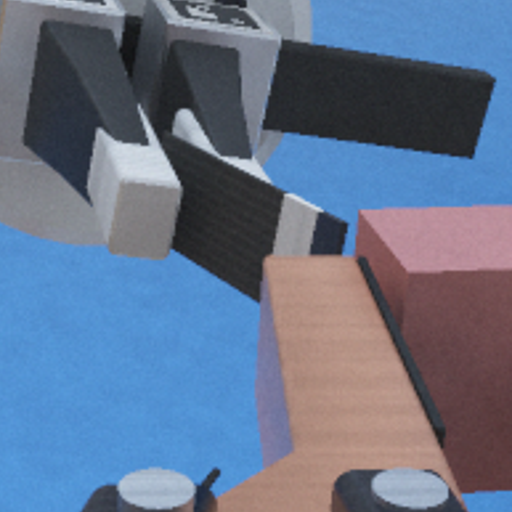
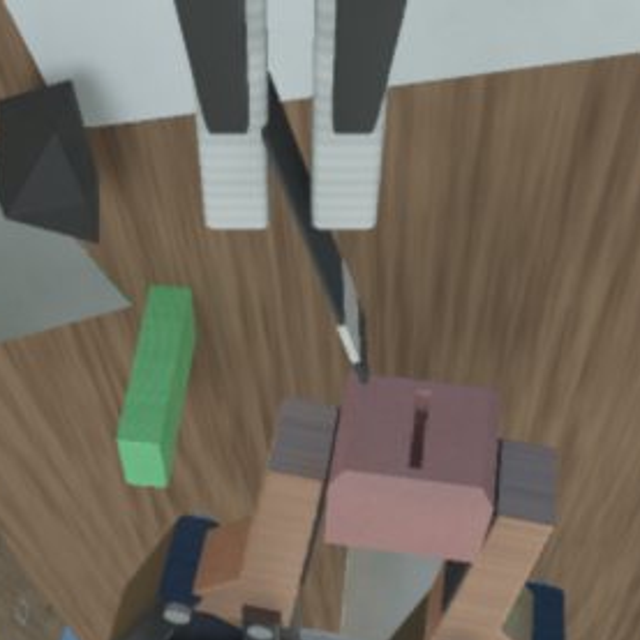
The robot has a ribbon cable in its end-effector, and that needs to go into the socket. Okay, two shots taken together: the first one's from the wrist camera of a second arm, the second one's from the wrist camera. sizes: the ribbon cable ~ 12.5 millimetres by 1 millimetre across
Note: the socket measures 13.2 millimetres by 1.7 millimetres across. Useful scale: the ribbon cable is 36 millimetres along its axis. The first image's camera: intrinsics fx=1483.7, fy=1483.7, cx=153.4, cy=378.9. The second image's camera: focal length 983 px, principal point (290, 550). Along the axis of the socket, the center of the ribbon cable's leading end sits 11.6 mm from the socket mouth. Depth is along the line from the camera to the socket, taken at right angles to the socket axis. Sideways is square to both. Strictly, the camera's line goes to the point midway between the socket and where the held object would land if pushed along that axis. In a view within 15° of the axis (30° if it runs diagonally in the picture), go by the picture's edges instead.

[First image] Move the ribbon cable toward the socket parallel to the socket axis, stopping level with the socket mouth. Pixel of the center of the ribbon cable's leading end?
(365, 332)
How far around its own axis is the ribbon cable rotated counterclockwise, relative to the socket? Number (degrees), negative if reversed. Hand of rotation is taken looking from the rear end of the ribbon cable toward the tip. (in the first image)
9.2
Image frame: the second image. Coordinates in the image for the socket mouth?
(419, 428)
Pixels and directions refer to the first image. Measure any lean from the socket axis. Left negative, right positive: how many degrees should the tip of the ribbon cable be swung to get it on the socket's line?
-16.8°
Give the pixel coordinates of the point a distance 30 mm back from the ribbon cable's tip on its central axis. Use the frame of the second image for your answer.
(284, 150)
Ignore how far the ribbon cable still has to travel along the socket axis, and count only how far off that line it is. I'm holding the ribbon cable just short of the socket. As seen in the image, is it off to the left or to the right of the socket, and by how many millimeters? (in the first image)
To the left, 8.4 mm
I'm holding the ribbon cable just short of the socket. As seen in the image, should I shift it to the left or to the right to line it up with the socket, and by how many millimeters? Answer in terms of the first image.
To the right, 8.4 mm
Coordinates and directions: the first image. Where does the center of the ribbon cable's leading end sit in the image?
(332, 282)
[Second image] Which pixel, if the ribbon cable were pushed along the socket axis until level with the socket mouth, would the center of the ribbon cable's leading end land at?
(358, 407)
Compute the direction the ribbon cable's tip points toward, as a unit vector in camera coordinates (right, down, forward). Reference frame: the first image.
[0.49, 0.38, -0.78]
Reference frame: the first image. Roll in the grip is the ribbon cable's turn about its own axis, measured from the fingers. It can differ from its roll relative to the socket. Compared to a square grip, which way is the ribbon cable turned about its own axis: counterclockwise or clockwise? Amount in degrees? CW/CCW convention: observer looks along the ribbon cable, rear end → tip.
clockwise, 0.9°
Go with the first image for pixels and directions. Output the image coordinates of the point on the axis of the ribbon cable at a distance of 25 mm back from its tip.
(202, 209)
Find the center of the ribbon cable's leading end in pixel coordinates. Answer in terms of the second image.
(363, 350)
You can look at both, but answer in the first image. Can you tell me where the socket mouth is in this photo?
(459, 305)
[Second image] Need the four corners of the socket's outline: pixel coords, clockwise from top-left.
(418, 391), (430, 393), (421, 467), (408, 466)
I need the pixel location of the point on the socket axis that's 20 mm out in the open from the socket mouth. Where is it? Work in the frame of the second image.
(438, 325)
